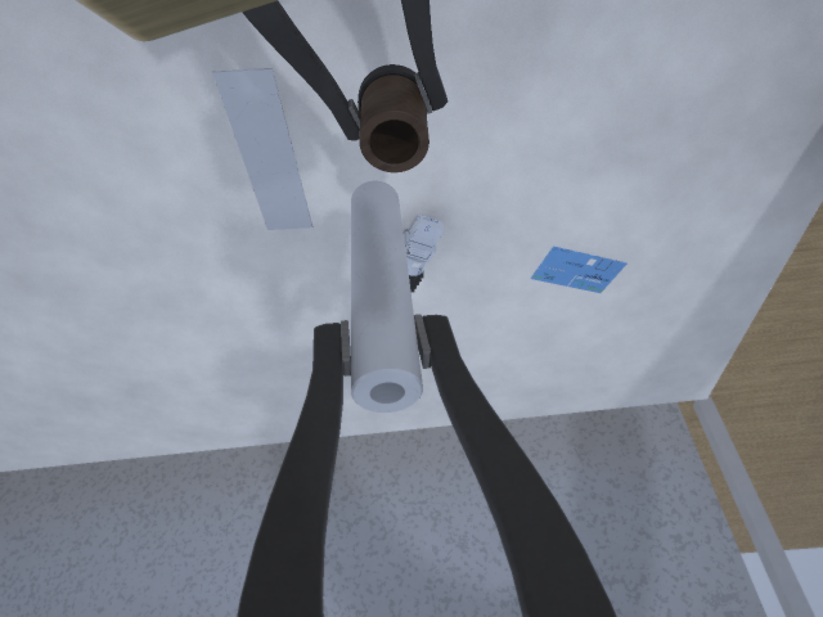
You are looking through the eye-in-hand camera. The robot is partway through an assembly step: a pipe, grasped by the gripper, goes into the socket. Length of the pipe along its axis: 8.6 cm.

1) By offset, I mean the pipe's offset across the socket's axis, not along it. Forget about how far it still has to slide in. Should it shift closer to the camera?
Yes
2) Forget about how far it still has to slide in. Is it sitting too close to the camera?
No
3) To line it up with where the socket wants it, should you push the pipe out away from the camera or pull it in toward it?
Pull in
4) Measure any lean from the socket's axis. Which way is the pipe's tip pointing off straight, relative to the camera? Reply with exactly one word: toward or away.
away
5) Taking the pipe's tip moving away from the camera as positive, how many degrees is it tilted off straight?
6°
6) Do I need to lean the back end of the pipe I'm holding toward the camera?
No.
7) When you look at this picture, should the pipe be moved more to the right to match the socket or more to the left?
right
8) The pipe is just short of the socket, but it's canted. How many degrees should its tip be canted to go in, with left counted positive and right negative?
-3°
